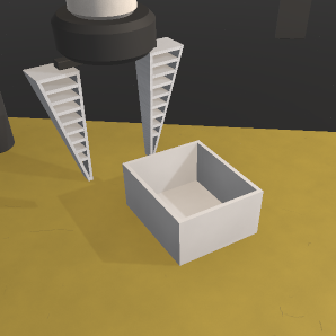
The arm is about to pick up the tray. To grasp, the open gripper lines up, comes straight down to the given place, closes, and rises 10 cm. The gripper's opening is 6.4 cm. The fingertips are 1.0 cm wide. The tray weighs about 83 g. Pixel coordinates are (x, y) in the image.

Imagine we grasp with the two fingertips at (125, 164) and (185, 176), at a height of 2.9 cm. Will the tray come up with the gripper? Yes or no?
Yes
